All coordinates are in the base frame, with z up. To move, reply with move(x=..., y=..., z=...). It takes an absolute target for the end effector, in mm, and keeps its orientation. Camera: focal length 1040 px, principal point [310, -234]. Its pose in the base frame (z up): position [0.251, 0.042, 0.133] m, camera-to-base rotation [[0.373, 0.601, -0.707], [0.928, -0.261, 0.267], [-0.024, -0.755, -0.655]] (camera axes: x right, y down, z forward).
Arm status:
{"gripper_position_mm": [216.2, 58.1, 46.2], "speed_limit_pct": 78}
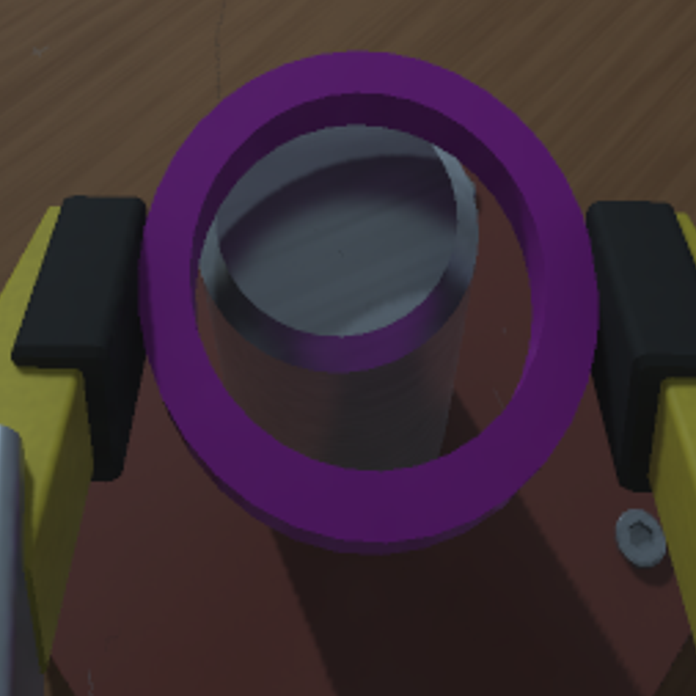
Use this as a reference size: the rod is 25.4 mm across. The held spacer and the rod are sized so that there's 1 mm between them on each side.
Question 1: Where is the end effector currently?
[216.2, 58.1, 46.2]

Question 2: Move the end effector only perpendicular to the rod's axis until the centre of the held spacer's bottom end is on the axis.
move(x=208.3, y=59.0, z=46.2)
